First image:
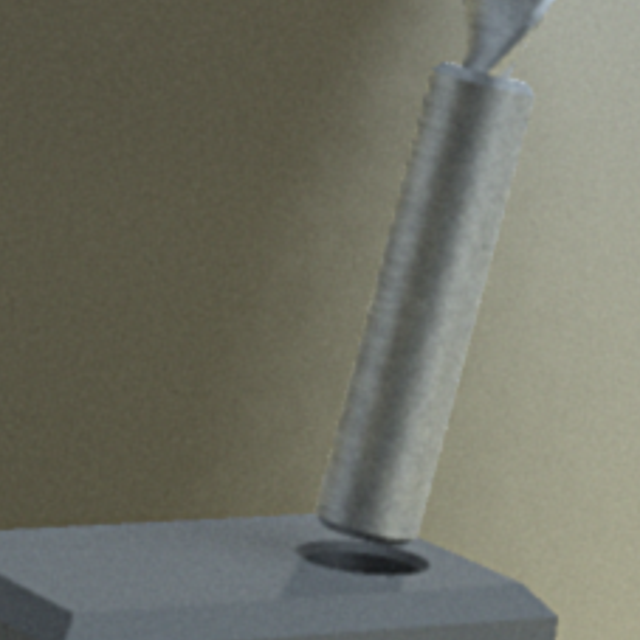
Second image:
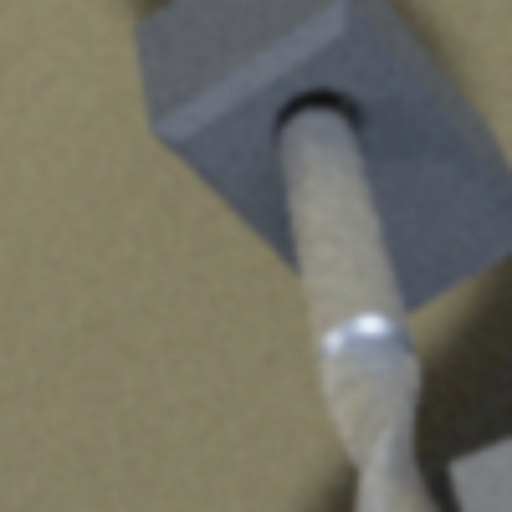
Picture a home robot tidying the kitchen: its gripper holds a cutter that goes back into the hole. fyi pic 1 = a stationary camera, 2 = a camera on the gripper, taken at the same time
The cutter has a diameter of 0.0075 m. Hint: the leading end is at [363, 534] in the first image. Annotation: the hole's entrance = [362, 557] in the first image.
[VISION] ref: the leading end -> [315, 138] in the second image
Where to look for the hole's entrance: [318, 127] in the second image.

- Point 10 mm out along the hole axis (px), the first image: [378, 420]
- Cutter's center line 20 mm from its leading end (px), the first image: [435, 260]
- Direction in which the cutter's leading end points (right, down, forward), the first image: [-0.25, 0.96, 0.14]
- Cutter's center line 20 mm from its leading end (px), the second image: [343, 258]
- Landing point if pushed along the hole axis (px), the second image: [312, 129]
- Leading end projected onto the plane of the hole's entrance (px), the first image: [360, 555]
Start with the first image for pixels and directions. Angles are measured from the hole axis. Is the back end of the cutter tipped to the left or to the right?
right
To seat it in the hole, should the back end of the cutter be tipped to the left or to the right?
left
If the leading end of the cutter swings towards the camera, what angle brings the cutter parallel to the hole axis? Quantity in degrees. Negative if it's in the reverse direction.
-5
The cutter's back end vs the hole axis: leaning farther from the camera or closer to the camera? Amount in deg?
5 degrees farther
